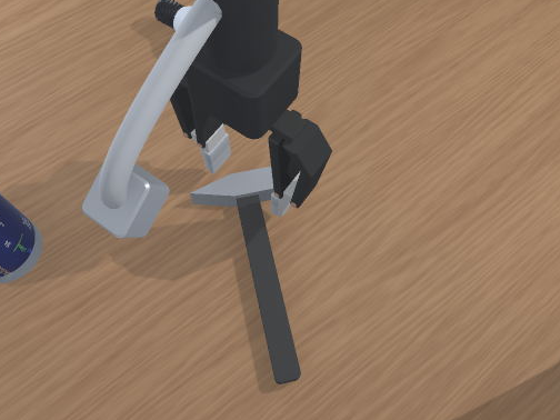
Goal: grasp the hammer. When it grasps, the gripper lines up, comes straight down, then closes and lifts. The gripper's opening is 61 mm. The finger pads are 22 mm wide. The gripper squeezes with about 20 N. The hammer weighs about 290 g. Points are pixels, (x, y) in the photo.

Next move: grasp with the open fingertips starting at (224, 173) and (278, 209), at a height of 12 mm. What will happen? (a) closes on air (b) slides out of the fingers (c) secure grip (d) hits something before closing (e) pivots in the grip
c
